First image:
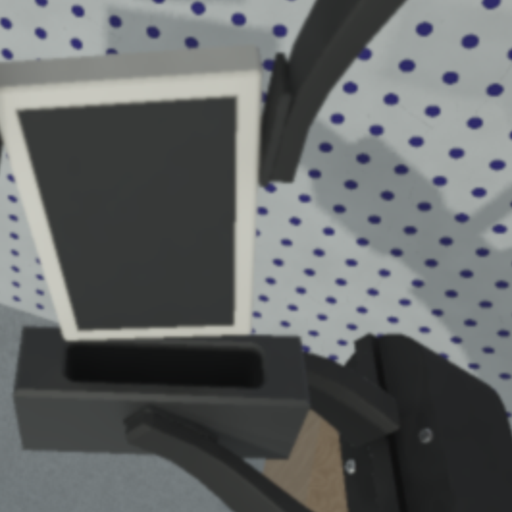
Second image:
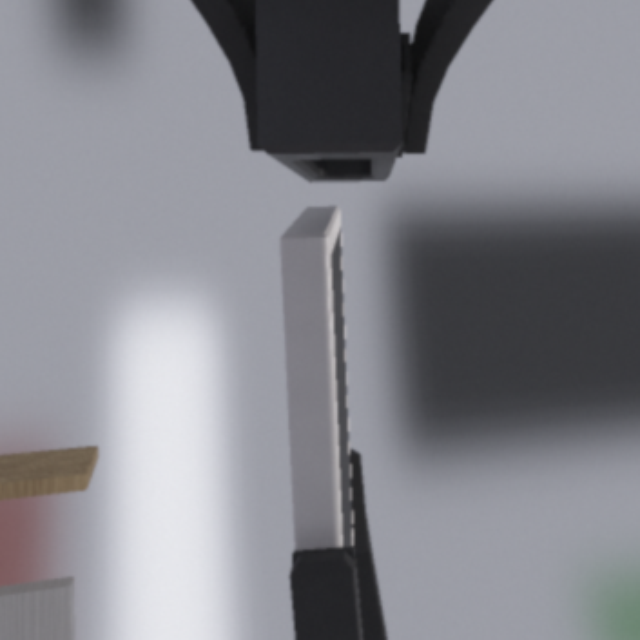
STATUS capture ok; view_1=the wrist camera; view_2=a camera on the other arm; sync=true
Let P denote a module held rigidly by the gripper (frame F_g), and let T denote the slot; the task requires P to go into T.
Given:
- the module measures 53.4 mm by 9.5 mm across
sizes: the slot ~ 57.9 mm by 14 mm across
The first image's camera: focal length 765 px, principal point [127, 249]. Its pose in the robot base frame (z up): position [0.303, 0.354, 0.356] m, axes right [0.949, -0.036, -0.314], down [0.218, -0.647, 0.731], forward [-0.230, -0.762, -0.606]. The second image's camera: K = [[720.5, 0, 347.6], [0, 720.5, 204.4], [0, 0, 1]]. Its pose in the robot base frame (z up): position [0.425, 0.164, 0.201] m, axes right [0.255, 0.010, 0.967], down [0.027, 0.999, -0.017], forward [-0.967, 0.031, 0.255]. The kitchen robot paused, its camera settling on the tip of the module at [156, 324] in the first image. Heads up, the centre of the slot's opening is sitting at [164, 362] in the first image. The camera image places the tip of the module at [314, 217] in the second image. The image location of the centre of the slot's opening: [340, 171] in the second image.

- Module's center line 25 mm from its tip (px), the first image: [149, 271]
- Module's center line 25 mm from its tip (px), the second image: [319, 325]
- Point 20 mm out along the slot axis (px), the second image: [341, 260]
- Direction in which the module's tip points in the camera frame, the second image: [-0.04, -0.99, -0.10]
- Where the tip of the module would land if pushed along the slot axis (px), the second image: [313, 172]
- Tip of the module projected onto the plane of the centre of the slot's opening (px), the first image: [155, 343]
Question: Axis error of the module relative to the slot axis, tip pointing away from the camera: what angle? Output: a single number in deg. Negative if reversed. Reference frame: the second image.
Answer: -7
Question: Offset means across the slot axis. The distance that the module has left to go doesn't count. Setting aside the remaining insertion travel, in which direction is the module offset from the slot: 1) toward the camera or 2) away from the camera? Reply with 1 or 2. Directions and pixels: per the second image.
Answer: 2
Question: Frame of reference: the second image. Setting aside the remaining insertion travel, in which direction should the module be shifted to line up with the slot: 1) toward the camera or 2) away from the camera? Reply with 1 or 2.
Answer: 1
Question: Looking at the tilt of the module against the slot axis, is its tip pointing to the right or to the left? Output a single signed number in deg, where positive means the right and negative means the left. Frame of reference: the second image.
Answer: -1
